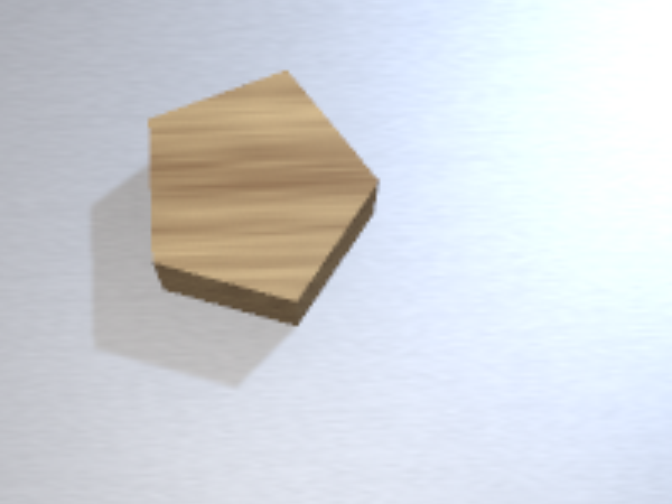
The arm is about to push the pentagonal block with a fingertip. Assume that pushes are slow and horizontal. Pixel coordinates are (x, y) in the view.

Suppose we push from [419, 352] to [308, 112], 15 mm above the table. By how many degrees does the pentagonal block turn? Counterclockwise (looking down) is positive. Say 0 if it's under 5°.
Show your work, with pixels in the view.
In the view, it goes mostly up.
The center of mass is at [254, 202].
The push's line passes right of the center of mass.
Pushing up, right of the center of mass, turns it counterclockwise.
Answer: 48
